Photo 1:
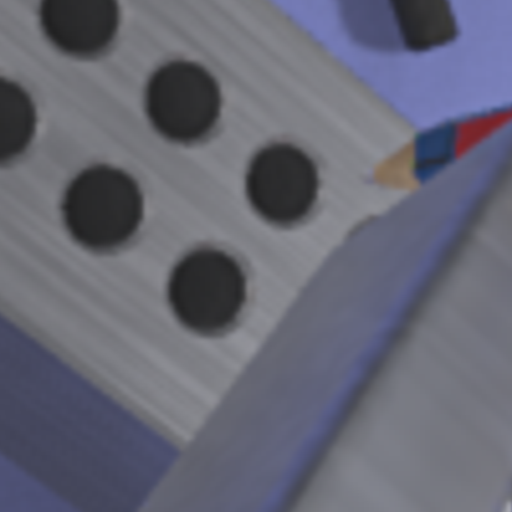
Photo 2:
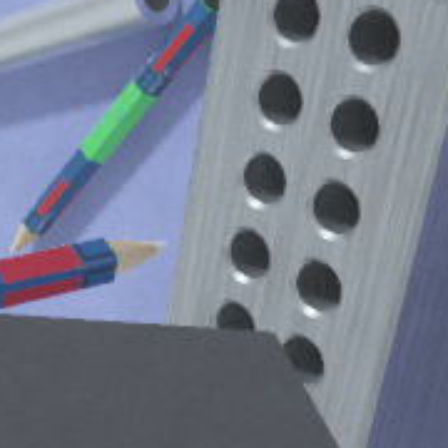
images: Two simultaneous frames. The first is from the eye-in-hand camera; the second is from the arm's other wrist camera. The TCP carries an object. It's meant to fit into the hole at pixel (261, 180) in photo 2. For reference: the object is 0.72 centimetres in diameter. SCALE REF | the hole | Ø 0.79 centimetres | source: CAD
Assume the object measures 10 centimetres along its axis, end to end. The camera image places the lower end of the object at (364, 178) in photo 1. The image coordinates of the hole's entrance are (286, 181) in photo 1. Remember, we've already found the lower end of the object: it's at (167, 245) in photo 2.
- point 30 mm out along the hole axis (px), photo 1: (438, 145)
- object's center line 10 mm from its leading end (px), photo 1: (425, 165)
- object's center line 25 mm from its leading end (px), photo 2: (34, 276)
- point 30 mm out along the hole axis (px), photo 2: (125, 218)
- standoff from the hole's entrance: 27 mm
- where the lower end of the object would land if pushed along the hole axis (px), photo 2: (287, 209)
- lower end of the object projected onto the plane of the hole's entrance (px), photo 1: (233, 208)

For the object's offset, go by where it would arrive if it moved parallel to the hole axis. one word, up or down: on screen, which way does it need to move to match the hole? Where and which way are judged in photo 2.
up

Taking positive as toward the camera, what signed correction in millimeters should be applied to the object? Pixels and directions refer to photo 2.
-3 mm

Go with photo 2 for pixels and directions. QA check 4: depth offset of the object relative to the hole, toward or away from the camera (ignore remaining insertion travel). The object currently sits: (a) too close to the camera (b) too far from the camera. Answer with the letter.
a

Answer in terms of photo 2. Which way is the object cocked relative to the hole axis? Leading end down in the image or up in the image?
down

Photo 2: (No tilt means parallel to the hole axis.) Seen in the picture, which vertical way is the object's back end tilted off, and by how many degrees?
Up, 3°

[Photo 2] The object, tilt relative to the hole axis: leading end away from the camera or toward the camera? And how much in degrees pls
0°
